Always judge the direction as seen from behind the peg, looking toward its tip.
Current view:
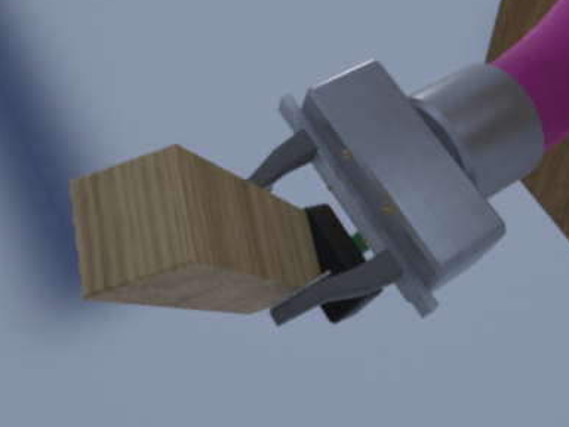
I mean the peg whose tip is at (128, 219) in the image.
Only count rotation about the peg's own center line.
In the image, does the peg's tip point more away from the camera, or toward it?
toward

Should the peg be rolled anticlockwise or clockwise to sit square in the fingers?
clockwise

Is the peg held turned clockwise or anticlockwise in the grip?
anticlockwise
